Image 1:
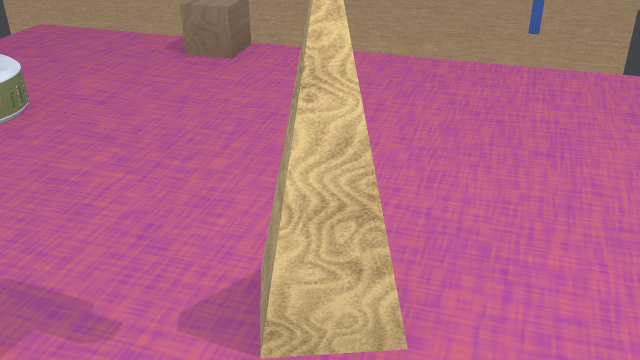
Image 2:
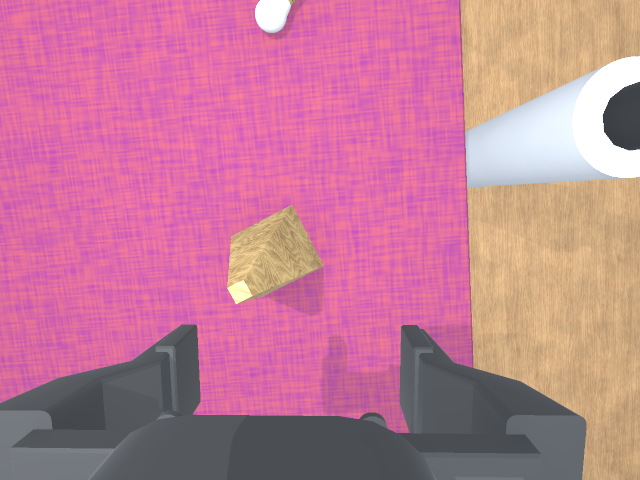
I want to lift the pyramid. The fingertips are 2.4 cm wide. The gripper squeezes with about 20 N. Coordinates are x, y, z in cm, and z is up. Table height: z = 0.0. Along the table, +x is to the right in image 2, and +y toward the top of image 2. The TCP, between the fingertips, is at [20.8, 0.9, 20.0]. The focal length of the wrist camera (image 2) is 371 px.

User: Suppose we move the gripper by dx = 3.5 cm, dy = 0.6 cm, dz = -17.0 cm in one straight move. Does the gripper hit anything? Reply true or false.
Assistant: true

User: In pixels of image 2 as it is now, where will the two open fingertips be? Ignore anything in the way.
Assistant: [320, 258] and [404, 258]

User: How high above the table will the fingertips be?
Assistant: 3.0 cm

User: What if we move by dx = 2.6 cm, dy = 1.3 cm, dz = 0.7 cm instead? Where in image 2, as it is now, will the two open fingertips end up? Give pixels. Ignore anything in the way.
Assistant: [274, 333] and [492, 333]

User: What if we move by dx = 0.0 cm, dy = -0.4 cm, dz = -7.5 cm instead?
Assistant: [249, 306] and [372, 306]

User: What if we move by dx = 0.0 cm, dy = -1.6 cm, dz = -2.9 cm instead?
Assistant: [225, 368] and [385, 369]

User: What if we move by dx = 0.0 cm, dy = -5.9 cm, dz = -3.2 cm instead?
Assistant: [230, 460] and [382, 462]
